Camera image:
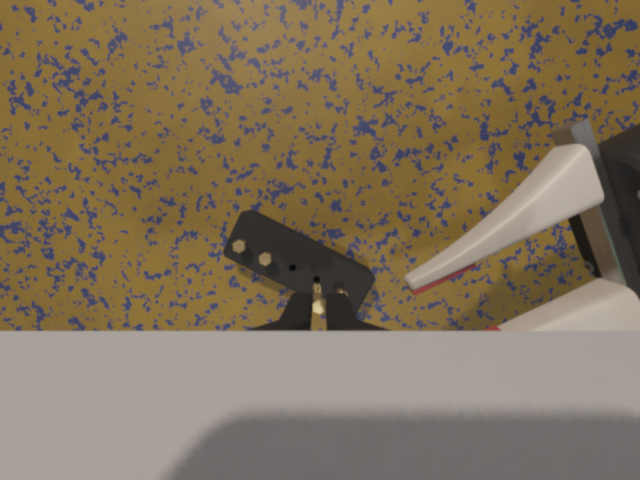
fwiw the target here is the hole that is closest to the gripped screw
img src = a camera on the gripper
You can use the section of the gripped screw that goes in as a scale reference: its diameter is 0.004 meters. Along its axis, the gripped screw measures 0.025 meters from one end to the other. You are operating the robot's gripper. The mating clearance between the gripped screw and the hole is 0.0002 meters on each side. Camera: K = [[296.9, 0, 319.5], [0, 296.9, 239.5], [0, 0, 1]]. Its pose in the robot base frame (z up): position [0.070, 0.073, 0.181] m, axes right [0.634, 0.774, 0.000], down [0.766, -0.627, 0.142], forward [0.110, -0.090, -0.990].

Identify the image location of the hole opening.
(316, 279)

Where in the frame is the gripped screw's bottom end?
(316, 286)

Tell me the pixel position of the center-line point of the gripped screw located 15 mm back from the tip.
(318, 298)

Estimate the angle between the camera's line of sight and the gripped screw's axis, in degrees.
21 deg

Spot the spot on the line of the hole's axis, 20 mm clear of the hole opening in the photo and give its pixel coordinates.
(316, 290)

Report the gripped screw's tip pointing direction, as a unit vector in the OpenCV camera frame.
[-0.05, -0.20, 0.98]

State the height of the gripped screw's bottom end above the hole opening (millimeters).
15 mm

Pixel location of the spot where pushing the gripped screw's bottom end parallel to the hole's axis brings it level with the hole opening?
(317, 278)

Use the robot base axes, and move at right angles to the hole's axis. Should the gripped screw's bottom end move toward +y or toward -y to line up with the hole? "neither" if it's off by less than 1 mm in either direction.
neither

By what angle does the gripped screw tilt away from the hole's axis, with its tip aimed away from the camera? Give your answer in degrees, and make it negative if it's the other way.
-3

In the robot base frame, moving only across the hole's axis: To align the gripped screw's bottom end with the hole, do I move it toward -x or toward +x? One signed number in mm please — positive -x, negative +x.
0

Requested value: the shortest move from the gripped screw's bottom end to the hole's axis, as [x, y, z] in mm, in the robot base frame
[0.3, -0.6, 0.0]

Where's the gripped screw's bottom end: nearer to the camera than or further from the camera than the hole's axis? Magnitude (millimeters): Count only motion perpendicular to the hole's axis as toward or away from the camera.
Nearer, 1 mm

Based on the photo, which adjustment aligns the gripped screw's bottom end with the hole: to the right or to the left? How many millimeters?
0 mm

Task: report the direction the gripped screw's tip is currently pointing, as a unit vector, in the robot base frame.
[-0.08, 0.00, -1.00]

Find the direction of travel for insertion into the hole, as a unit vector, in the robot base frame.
[0.00, 0.00, -1.00]
